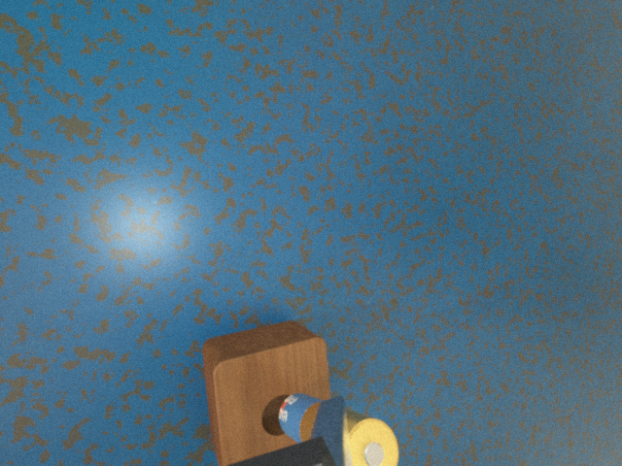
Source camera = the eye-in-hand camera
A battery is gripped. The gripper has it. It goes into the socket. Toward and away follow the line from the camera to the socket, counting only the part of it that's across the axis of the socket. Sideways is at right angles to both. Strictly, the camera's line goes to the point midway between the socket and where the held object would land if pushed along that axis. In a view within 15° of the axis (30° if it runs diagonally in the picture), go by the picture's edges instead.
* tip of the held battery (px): [298, 414]
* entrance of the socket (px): [281, 415]
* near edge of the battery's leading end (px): [285, 399]
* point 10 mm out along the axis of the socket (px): [289, 426]
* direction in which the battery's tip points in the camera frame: [-0.36, 0.30, 0.88]
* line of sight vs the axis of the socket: 34.6°
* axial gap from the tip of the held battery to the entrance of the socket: 7.4 mm
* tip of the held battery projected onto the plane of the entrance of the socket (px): [292, 407]
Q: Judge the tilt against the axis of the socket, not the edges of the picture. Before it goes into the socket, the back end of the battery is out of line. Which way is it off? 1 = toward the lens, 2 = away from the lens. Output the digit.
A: 1
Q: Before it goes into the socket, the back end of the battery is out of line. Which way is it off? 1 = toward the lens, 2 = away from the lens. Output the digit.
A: 1
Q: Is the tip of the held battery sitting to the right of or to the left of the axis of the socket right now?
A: right
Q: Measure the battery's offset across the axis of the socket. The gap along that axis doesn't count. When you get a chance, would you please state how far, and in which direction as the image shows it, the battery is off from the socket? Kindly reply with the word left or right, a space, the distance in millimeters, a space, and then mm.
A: right 5.9 mm
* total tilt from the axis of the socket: 18.1°
